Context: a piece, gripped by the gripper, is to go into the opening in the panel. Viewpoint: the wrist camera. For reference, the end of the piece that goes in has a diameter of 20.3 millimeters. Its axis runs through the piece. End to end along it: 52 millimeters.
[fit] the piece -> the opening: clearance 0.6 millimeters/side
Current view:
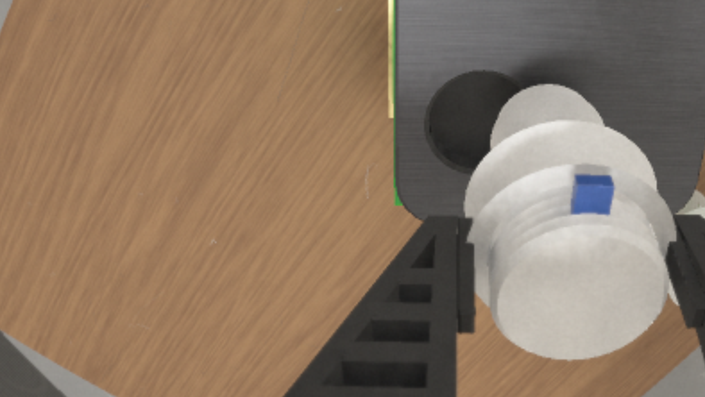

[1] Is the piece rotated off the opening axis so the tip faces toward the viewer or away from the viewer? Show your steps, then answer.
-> Tip at (545, 127)
50 mm back along its center line: (580, 295)
If it were straight, that would be at (606, 270)
The difference has a component of 16.7 px away from the viewer
At about 5.44 px/mm, that's 16.7 / 5.44 = 3.1 mm
Its tail end leans asin(3.1 / 50) = 4° that way, so its tip points toward the viewer
Final answer: Toward

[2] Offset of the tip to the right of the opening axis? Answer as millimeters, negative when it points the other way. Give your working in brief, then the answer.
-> Tip at (545, 127), opening at (481, 124)
Gap along the axis ≈ 2.3 mm
Pushed straight in, it lands at (543, 123)
Its miss has a component of 59.2 px to the right
Scale that way ≈ 4.88 px/mm
Offset = 59.2 / 4.88 = 12.1 mm
Final answer: 12.1
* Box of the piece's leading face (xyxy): [498, 84, 592, 167]
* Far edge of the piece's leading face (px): (557, 165)
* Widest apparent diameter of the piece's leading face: 94 px
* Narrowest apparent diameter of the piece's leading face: 82 px
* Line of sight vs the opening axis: 24 deg
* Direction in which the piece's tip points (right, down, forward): [0.00, -0.56, 0.83]
